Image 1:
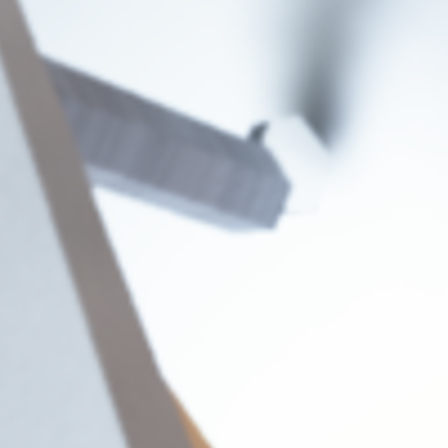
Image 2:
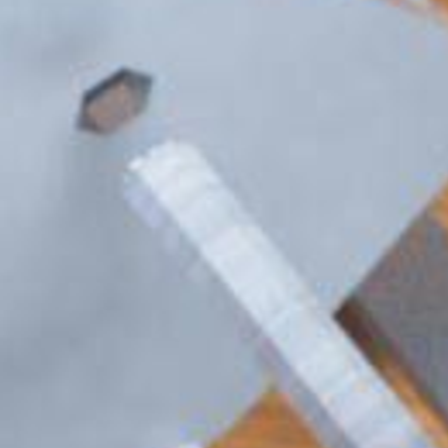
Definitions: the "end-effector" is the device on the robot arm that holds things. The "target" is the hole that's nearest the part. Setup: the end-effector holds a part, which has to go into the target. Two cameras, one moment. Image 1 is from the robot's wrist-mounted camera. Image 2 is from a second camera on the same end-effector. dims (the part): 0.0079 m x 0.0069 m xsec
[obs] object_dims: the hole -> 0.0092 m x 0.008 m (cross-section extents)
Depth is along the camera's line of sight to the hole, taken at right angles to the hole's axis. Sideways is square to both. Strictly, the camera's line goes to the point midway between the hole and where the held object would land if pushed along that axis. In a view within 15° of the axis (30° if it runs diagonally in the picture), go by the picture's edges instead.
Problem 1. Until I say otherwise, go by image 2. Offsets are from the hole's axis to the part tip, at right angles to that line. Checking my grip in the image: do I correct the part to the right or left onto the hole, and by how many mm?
Right, 1 mm
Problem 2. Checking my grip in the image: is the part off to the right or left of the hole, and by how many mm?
Left, 1 mm
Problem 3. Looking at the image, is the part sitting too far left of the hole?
Yes
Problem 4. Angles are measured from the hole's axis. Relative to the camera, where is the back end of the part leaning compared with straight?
Away from the camera
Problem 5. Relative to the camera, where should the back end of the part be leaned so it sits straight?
Toward the camera
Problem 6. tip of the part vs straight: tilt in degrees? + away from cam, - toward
-15°
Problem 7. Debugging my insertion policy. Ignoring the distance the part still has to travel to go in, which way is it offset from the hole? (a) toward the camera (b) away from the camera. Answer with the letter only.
a
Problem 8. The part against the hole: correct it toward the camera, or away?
away
